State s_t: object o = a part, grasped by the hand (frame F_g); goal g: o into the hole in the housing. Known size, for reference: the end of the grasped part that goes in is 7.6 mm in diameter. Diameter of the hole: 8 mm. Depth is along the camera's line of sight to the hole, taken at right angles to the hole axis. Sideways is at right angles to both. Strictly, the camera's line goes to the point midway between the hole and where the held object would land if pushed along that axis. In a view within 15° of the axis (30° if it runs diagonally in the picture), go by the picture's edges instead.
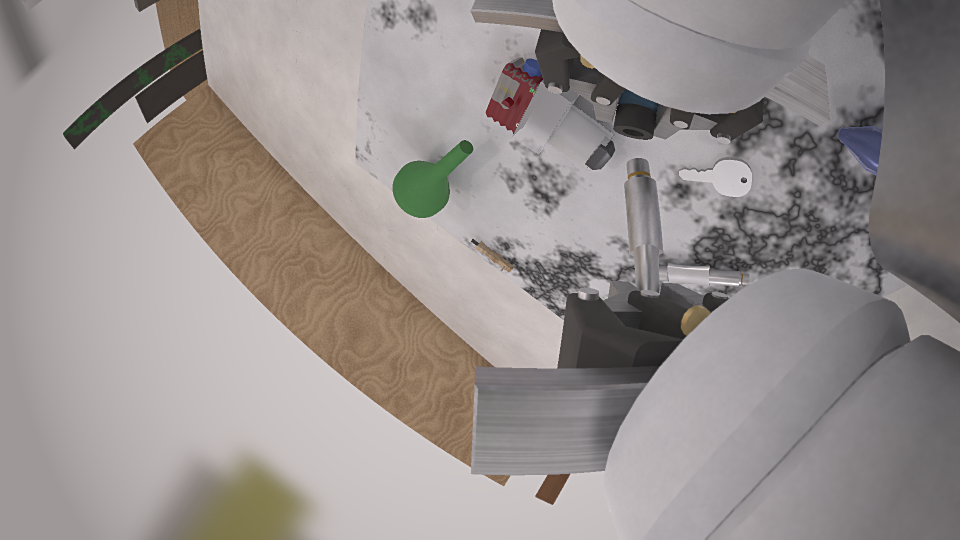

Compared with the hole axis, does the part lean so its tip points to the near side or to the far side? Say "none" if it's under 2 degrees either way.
Far side
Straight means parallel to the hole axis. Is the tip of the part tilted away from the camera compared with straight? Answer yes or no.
yes
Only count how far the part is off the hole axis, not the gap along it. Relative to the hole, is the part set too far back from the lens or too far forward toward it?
Too far forward toward the lens, 8 mm.
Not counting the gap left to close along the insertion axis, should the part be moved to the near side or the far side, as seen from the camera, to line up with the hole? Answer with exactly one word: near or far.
far
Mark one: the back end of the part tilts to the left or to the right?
right
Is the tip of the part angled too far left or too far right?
Too far left
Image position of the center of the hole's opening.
[633, 132]
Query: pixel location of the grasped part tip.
[637, 163]
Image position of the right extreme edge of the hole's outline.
[644, 135]
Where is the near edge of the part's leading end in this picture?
[637, 157]
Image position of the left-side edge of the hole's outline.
[622, 130]
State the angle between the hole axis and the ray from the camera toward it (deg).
74 degrees
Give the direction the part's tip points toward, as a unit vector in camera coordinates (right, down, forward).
[0.04, -0.98, 0.18]
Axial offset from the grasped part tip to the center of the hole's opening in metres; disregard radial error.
0.012 m
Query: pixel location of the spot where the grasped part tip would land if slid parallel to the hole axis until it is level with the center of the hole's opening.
[643, 128]
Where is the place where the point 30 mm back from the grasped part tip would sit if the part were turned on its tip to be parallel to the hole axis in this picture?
[617, 252]
